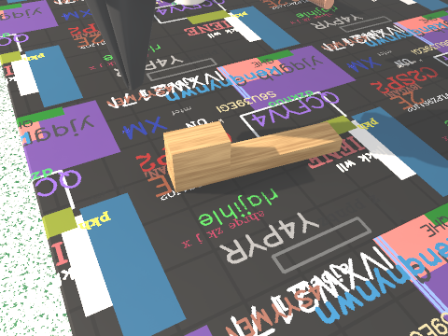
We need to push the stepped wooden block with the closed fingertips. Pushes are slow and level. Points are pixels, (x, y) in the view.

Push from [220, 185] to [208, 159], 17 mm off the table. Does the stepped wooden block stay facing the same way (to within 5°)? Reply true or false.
false
